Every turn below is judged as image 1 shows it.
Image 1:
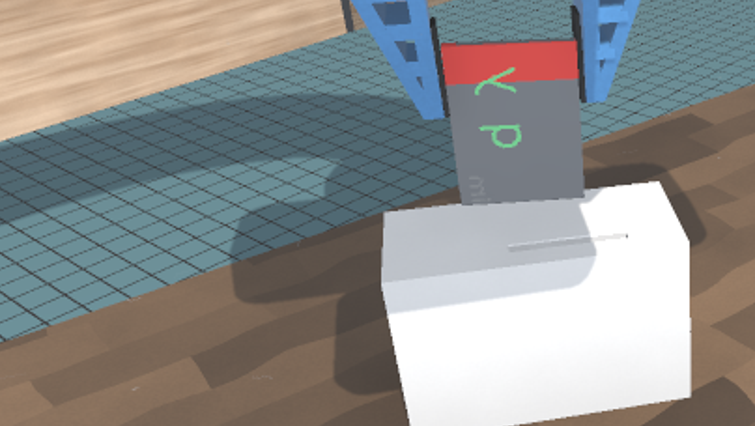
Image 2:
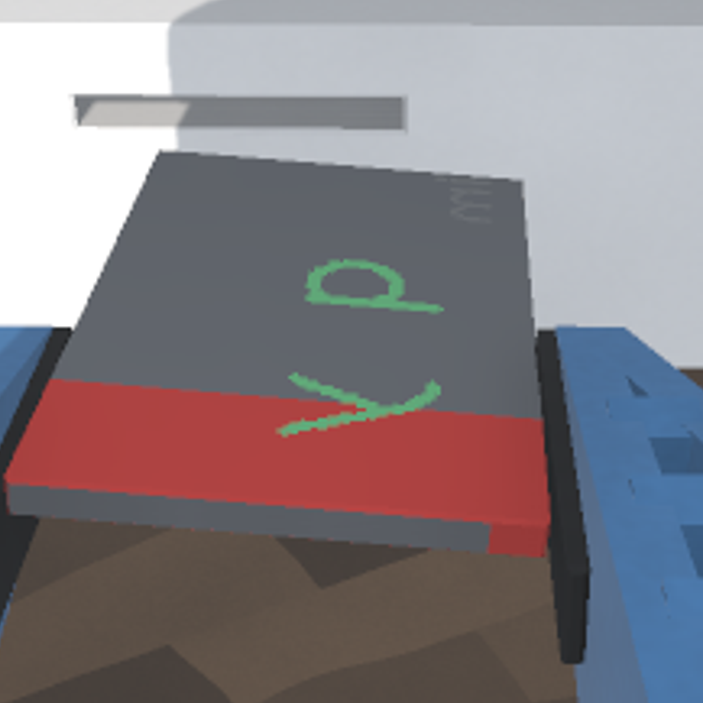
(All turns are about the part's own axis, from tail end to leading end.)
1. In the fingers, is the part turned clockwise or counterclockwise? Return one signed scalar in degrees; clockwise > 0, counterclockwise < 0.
5
